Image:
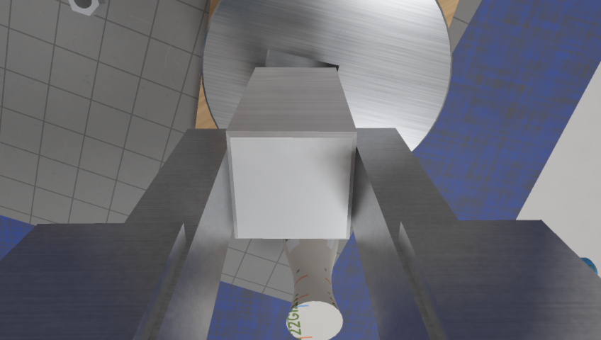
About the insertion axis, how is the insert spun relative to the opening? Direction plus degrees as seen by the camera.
CCW 13°
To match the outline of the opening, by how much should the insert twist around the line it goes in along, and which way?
Clockwise, 13°.
